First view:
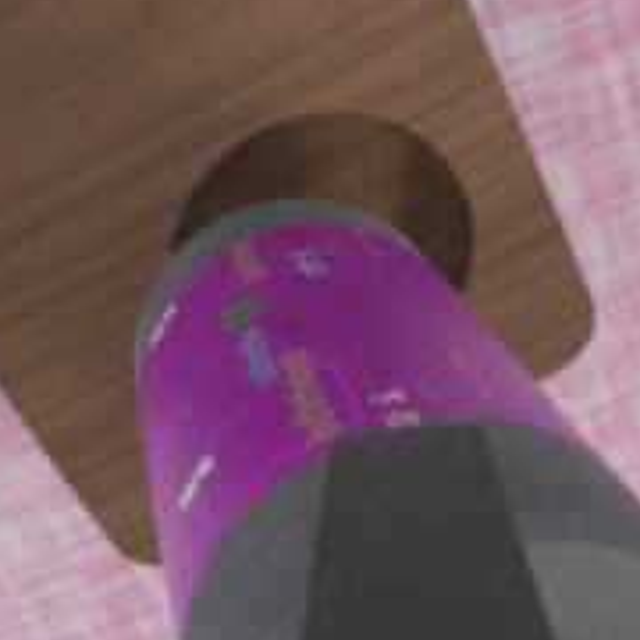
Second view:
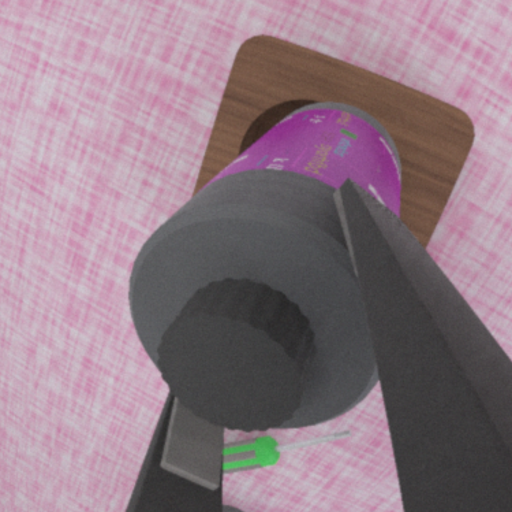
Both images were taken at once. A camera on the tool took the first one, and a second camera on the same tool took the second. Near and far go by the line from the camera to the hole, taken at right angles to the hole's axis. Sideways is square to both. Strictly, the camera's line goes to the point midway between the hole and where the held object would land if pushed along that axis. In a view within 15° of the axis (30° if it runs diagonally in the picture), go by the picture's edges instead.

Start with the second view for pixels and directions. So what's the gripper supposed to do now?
Swing the held item's back end 4° to the right and 6° toward the top of the picture, pivoting on its leading end. Move the held item 13.1 mm to the left and 1.2 mm toward the bottom of the picture. Then guide it straight in.
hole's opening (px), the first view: [325, 259]
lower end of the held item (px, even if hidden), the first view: [292, 348]
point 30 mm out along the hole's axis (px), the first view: [366, 340]
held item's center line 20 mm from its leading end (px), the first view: [314, 394]
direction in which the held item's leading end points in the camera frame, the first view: [-0.22, -0.17, 0.96]
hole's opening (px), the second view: [302, 165]
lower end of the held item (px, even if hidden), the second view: [331, 169]
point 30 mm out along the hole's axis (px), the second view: [292, 180]
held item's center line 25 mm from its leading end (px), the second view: [321, 190]
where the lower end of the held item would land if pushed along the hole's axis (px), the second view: [333, 163]
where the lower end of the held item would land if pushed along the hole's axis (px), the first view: [278, 313]
